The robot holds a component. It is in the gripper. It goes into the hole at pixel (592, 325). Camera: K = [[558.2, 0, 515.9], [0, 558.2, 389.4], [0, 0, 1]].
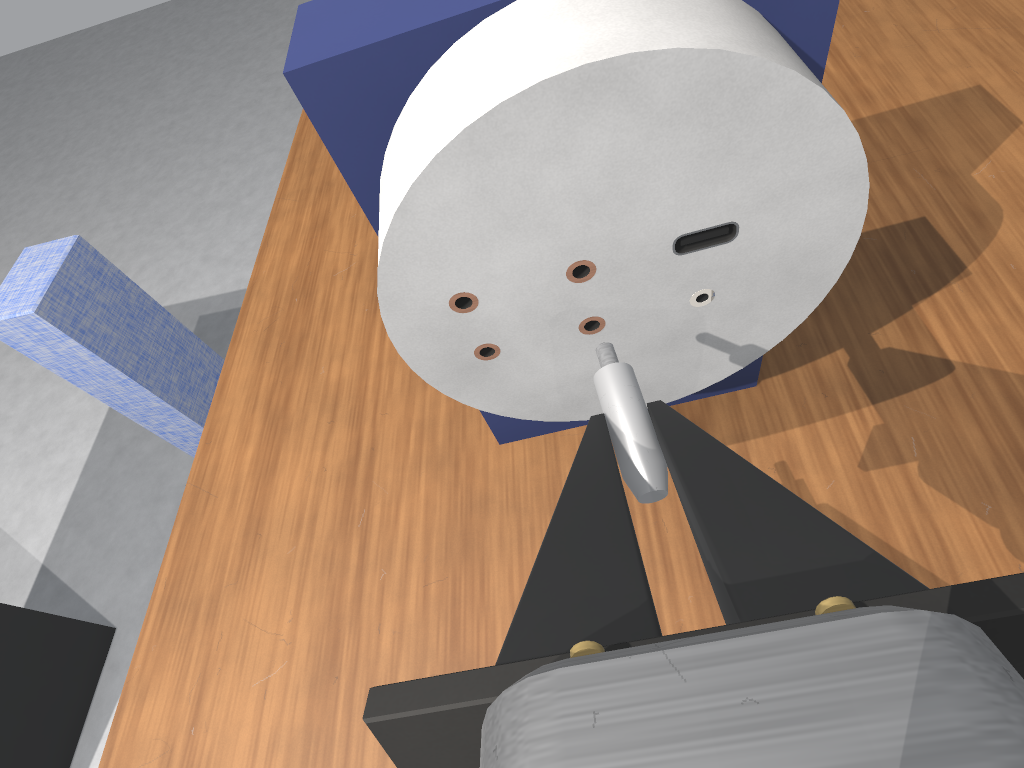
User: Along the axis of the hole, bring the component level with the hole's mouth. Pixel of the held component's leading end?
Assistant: [588, 287]
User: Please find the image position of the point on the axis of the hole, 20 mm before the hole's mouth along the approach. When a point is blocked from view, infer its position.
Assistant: [603, 370]
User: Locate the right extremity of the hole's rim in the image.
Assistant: [599, 323]
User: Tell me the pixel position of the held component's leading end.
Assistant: [603, 346]
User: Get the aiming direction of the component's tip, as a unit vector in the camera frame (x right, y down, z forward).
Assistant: [-0.16, -0.81, 0.57]
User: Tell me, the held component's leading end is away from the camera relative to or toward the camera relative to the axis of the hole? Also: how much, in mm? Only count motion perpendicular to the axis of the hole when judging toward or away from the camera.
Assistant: Toward, 19.5 mm
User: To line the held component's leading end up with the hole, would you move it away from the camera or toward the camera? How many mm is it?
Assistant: Away, 19.5 mm
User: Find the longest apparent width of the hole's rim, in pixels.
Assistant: 16 px
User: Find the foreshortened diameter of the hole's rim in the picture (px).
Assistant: 10 px
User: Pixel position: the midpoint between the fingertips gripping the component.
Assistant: [626, 414]
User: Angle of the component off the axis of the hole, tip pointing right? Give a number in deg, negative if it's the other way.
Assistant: -2
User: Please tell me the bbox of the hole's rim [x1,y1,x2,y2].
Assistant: [584, 320, 599, 331]
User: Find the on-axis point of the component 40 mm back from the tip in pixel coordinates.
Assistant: [641, 462]
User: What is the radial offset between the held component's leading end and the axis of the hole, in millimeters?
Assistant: 19.6 mm
